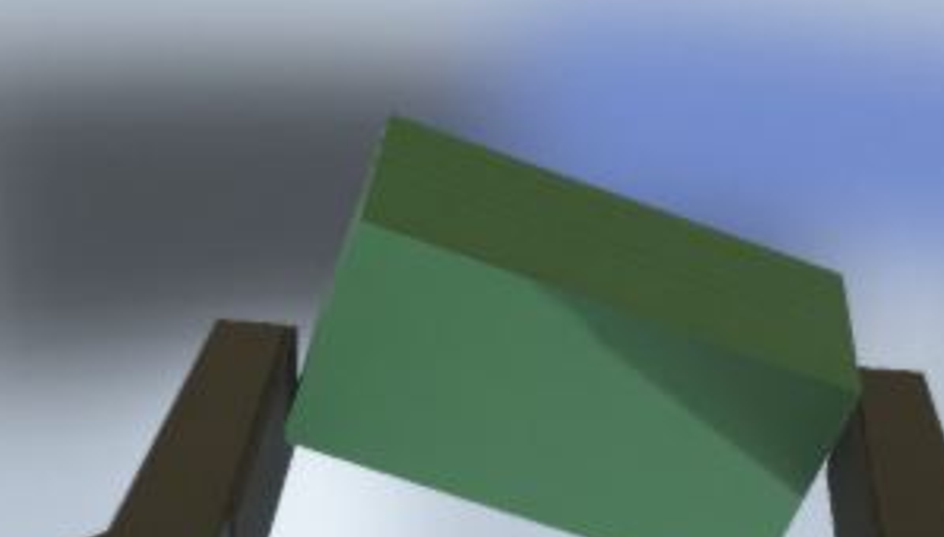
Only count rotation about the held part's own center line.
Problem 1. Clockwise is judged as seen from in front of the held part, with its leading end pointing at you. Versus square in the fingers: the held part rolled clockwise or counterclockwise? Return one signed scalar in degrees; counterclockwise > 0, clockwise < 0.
17
